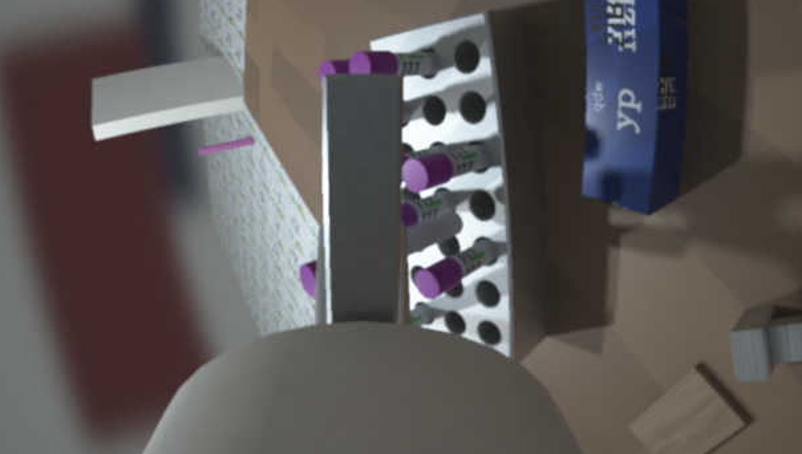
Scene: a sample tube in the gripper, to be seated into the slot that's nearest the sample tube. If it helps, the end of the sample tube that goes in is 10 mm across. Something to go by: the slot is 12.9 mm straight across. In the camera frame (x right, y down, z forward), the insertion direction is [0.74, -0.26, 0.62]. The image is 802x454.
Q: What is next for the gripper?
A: Swing the sample tube's tail end 5 degrees nearer to the camera, pivoting on its tip. Move the sample tube 1.8 mm toward the top of the picture and 7.3 mm nearer to the camera. Then push it straight in.
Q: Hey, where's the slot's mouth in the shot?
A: (481, 205)
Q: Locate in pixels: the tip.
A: (455, 222)
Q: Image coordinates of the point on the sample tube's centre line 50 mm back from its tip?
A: (356, 262)
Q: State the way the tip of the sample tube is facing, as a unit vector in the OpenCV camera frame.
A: [0.79, -0.27, 0.55]
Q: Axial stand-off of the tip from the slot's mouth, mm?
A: 11.5 mm
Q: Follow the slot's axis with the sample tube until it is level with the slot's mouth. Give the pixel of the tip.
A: (471, 214)
